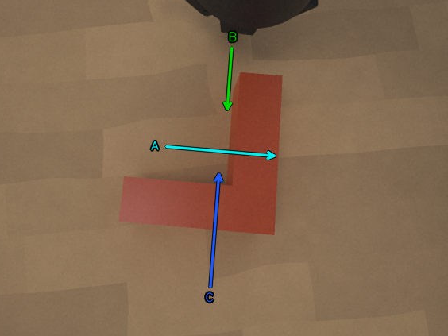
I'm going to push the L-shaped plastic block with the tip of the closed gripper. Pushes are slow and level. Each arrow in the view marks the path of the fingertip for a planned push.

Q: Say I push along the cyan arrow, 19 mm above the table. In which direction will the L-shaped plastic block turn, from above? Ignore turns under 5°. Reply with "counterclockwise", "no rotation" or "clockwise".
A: clockwise

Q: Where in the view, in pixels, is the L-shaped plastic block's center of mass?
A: [222, 173]

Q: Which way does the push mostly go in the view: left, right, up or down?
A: right
